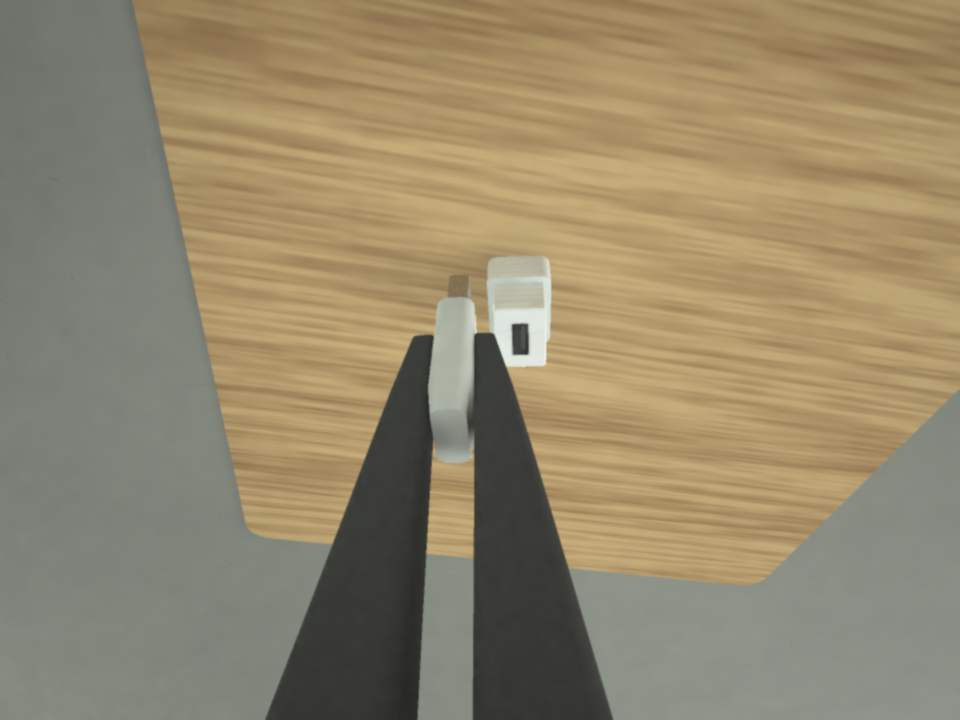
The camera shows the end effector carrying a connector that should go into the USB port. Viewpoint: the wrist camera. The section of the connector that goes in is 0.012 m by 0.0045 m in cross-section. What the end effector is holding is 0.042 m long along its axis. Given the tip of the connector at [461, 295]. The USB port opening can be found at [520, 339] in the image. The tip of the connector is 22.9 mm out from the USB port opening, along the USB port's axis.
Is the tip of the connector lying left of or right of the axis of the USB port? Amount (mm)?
15.7 mm left
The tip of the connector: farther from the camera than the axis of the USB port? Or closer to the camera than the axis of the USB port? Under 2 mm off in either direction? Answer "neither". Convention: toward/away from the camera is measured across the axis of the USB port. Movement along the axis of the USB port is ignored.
Closer
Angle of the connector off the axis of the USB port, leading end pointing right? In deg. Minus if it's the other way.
0
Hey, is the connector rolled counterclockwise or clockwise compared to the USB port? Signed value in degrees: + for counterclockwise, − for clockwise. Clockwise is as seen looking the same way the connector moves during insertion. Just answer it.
-1
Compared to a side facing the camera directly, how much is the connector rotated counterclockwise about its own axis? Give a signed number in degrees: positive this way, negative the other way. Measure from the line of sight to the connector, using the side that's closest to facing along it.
7
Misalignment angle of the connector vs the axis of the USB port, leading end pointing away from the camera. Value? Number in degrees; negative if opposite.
-1
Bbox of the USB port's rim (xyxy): [511, 323, 528, 355]
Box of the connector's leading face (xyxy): [449, 274, 472, 315]
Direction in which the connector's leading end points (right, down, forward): [0.01, -0.70, 0.71]
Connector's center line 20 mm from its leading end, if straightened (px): [456, 353]
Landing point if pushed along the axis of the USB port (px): [465, 242]
